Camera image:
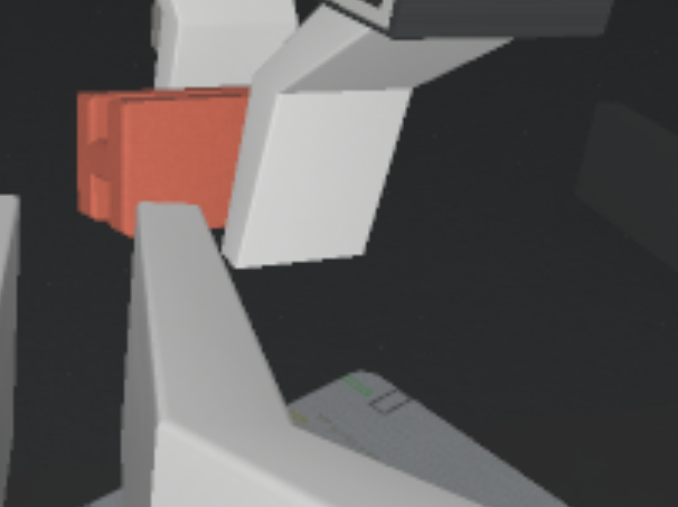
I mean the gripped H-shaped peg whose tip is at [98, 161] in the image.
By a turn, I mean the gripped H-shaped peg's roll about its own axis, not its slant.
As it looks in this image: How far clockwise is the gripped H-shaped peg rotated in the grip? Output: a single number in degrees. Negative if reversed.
-17

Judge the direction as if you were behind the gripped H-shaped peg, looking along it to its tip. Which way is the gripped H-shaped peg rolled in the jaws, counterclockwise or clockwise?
clockwise
